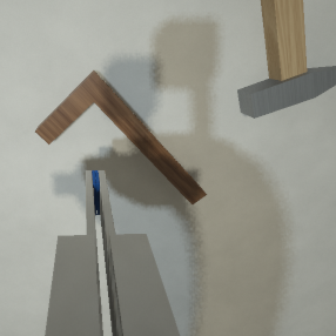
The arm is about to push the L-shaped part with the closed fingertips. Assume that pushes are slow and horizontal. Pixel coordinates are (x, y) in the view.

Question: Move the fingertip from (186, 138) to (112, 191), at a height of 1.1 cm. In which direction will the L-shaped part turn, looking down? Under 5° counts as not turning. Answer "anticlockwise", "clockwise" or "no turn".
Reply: clockwise
